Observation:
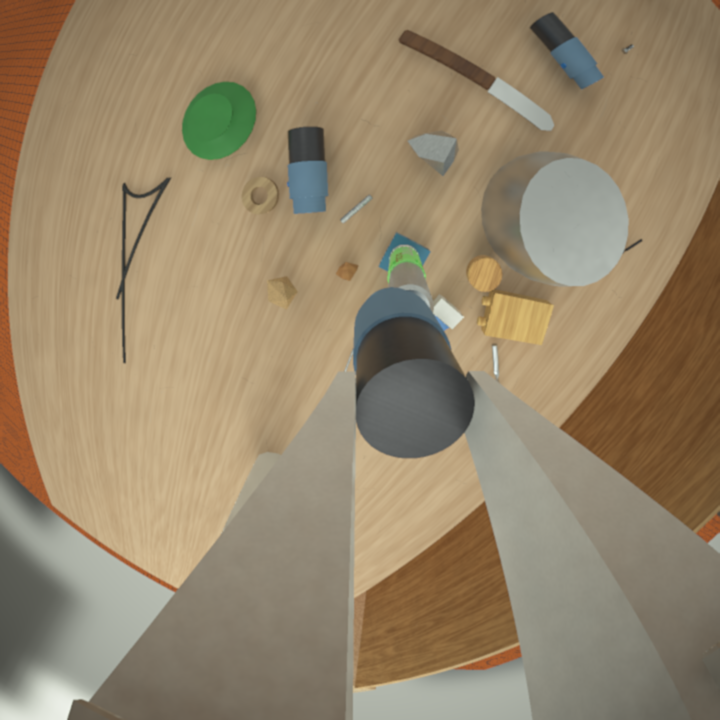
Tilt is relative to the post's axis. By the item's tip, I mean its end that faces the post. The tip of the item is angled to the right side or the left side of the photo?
It is angled to the left side.
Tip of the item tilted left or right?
Left
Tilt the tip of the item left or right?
Right
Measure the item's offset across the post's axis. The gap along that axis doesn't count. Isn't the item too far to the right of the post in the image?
No
